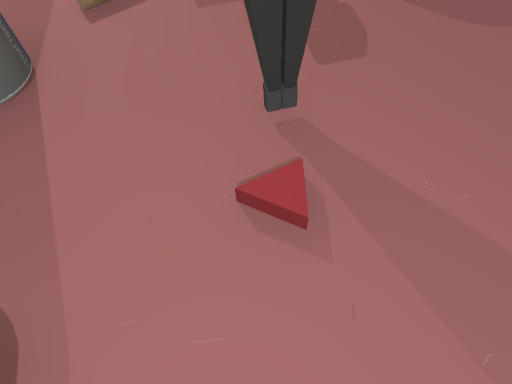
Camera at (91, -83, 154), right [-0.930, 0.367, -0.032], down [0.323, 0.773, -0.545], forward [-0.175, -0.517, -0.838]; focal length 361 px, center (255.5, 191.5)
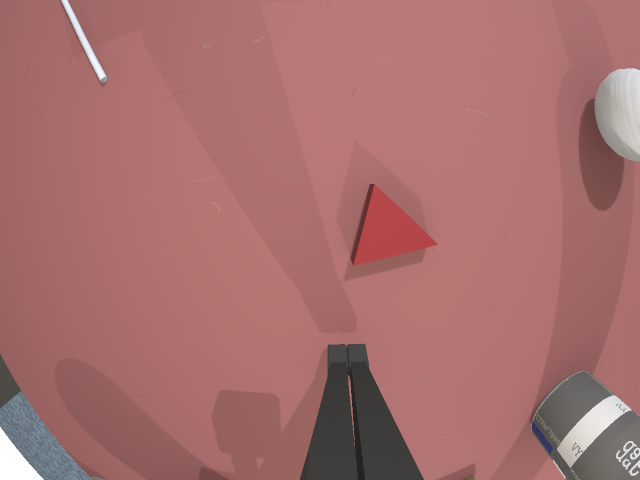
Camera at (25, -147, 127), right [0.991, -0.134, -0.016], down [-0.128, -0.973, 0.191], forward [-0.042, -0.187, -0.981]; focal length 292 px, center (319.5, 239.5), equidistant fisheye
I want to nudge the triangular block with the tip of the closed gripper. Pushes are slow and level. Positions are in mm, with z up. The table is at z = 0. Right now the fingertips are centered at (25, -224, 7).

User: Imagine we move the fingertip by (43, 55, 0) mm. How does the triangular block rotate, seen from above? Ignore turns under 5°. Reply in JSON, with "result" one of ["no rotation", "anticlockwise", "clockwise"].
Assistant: {"result": "anticlockwise"}

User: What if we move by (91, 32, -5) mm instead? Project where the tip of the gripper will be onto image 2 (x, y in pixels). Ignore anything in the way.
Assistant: (511, 256)
